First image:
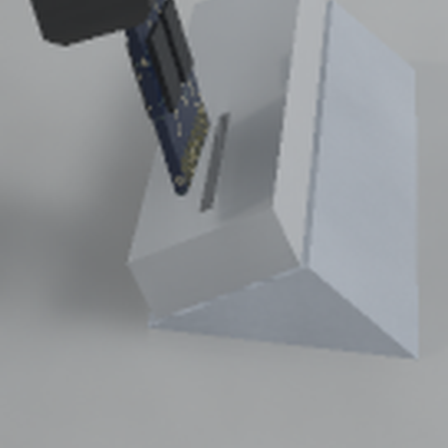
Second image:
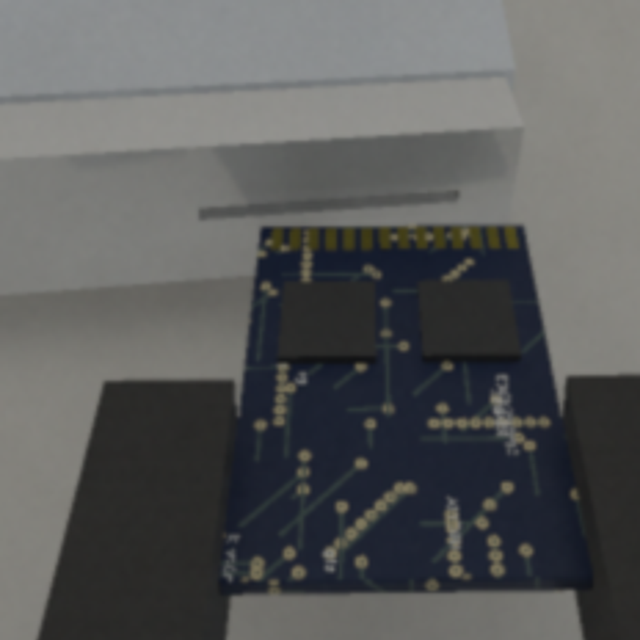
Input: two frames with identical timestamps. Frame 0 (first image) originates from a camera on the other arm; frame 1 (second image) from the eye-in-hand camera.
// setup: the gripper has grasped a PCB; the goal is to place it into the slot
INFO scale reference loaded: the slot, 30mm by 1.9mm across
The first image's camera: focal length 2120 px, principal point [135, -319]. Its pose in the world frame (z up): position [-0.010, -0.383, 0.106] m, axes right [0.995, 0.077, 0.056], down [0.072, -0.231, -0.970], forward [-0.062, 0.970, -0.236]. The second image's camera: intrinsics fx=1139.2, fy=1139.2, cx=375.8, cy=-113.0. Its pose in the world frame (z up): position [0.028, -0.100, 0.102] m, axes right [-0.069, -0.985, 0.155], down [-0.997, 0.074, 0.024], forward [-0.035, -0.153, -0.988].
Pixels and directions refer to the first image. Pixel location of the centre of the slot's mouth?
[215, 160]
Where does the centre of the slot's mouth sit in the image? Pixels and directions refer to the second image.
[331, 205]
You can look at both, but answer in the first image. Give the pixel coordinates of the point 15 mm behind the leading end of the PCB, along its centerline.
[161, 54]
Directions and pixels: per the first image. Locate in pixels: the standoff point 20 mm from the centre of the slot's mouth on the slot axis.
[153, 34]
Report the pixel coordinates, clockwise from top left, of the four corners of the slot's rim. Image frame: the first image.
[218, 116], [230, 111], [212, 208], [198, 213]
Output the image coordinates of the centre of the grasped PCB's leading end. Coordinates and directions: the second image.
[392, 230]
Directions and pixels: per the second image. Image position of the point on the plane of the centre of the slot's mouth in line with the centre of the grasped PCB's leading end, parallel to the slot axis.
[387, 205]
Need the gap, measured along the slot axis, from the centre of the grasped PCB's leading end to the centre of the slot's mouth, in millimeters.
4 mm
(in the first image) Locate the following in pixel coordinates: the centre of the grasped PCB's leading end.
[194, 160]
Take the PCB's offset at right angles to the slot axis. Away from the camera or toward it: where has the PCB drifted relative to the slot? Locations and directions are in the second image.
Away from it
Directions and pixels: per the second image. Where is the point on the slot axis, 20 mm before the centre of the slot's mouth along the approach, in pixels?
[353, 353]
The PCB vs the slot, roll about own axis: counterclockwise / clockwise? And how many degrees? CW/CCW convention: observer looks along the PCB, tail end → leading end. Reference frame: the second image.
Counterclockwise, 3°
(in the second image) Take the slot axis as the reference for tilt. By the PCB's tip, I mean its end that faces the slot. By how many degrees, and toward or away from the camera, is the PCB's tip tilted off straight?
8 degrees, away from the camera.
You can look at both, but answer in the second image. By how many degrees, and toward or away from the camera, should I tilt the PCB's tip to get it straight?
8 degrees, toward the camera.
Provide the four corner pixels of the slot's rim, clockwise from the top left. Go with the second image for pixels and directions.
[198, 208], [459, 190], [458, 202], [198, 220]
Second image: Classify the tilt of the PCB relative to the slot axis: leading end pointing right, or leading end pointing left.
Right
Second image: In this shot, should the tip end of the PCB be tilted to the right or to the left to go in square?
It should be tilted to the left.
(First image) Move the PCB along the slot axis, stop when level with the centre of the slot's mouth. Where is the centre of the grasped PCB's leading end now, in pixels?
[206, 183]
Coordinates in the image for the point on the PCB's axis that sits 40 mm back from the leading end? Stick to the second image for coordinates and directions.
[405, 563]
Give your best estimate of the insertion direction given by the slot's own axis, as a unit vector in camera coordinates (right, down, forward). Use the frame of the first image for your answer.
[0.43, 0.89, 0.15]
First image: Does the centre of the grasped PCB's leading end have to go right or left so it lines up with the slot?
Right
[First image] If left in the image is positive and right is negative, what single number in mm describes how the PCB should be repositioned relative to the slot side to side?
-3 mm
